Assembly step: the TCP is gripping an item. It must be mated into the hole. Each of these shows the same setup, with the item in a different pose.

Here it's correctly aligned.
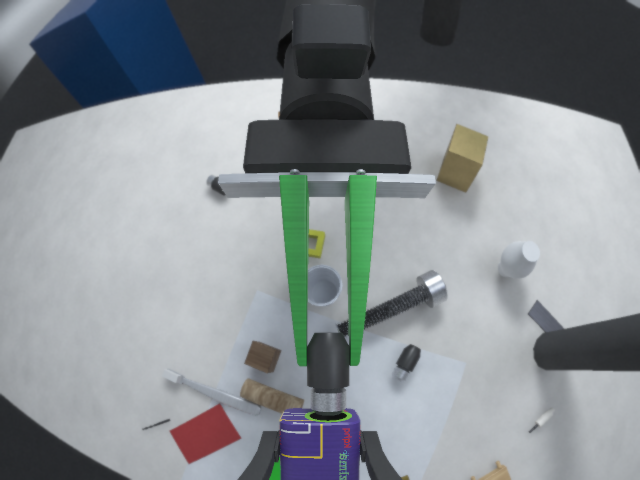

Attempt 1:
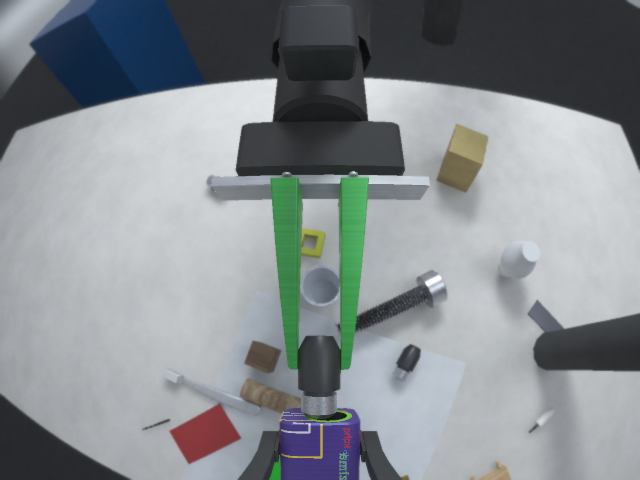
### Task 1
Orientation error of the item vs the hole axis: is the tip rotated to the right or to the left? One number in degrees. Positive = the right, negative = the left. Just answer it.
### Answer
0
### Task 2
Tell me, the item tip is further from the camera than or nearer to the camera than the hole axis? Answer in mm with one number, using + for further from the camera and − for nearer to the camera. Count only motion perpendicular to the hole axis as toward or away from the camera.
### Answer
-0.3
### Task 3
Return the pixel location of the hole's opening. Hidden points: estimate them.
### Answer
(328, 415)
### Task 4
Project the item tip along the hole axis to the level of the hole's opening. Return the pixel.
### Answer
(319, 415)
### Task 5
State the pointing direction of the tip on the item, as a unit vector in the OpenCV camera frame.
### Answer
[0.00, 0.96, -0.28]

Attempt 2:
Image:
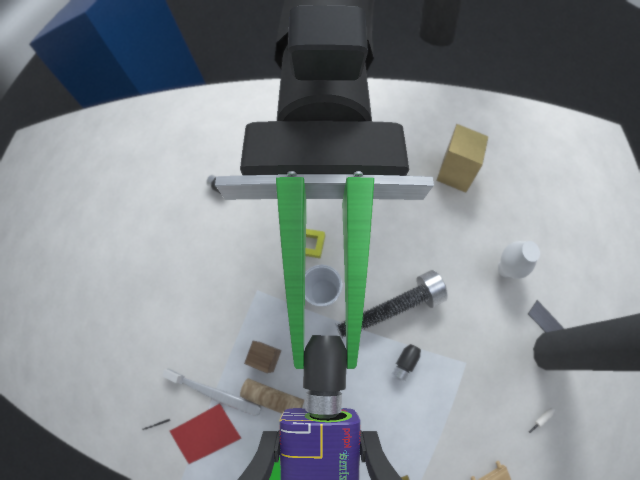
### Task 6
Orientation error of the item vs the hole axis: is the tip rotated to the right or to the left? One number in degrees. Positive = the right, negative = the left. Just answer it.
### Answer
-2
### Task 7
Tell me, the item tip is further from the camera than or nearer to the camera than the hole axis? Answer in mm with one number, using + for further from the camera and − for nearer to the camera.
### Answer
-1.0
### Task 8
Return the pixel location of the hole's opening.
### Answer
(328, 415)
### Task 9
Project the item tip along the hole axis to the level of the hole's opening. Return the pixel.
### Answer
(323, 416)
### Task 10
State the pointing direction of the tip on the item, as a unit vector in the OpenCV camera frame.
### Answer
[-0.03, 0.95, -0.31]

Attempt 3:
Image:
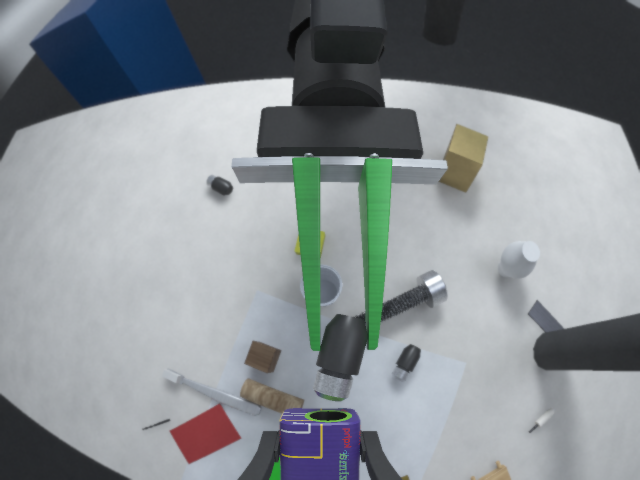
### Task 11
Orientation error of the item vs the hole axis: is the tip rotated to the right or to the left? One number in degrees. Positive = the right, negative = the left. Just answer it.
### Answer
-14
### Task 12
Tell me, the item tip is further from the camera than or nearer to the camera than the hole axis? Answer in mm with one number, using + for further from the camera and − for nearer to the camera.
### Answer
-4.1
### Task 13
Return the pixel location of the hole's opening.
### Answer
(328, 415)
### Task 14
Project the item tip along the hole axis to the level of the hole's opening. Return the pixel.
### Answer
(329, 418)
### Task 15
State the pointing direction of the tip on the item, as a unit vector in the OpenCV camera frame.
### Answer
[-0.25, 0.93, -0.28]

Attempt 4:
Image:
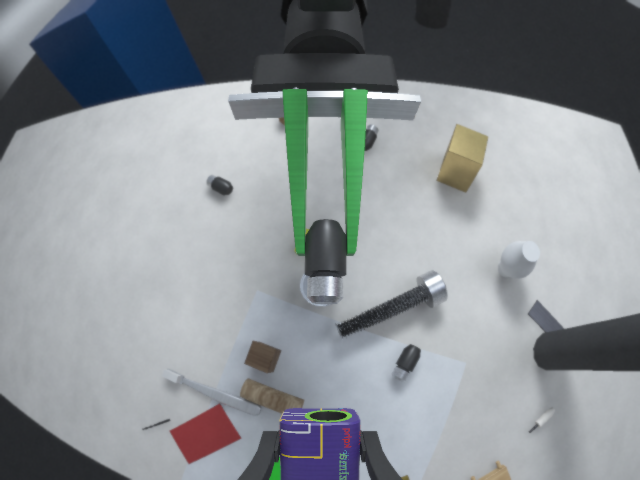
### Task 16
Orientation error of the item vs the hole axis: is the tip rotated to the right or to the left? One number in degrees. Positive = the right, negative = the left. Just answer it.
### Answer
-1
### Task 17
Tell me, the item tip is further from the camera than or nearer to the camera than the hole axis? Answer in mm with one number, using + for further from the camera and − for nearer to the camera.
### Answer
-3.9
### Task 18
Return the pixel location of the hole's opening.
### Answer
(328, 415)
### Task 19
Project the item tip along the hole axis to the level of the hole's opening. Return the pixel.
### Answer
(325, 417)
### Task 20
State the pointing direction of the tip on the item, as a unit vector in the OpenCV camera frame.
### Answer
[-0.02, 0.96, -0.29]

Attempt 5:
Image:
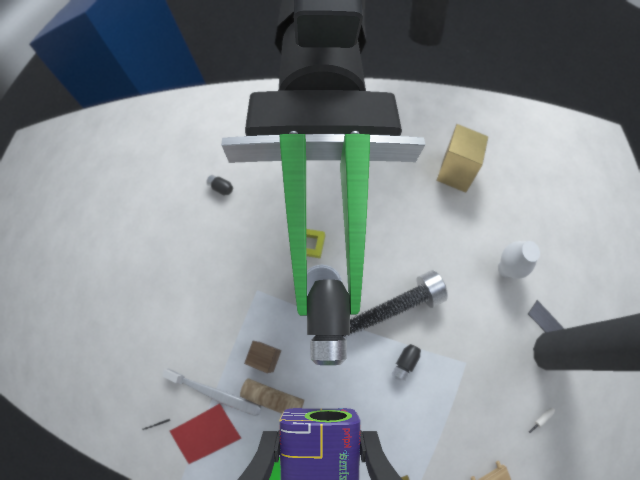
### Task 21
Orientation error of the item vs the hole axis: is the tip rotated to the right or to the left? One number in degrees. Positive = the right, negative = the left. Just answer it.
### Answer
0
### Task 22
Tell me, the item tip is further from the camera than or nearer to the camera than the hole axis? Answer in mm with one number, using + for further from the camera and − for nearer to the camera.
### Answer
-2.7
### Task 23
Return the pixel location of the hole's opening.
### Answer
(328, 415)
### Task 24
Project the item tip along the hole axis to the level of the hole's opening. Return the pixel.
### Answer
(328, 417)
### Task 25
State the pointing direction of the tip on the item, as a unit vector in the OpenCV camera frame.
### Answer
[0.00, 0.95, -0.30]

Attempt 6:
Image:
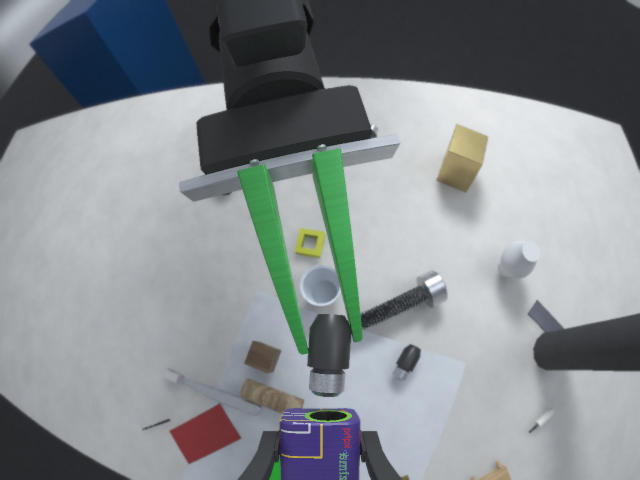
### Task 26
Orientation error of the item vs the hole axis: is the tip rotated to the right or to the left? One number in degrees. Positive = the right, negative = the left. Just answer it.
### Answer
-4
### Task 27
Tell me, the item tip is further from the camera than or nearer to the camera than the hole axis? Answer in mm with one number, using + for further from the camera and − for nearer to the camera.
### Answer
+2.2
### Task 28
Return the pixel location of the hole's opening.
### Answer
(328, 415)
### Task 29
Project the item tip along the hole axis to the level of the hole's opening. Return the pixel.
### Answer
(326, 414)
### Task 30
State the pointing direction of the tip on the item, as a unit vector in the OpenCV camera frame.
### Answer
[-0.06, 0.96, -0.28]

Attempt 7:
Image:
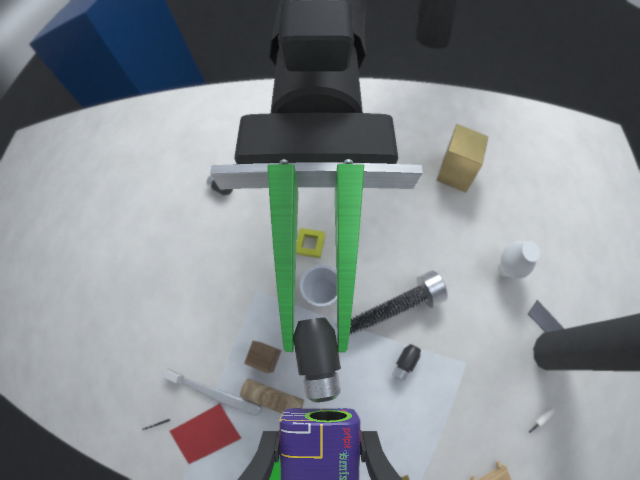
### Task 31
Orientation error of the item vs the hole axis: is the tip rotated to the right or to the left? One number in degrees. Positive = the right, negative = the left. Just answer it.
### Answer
+9
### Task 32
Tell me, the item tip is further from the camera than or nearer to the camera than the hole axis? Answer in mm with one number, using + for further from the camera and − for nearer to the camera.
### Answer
-0.1
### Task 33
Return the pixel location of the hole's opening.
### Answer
(328, 415)
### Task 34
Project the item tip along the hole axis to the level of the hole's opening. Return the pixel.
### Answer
(324, 415)
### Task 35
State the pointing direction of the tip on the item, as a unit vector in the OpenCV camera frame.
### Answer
[0.15, 0.95, -0.27]
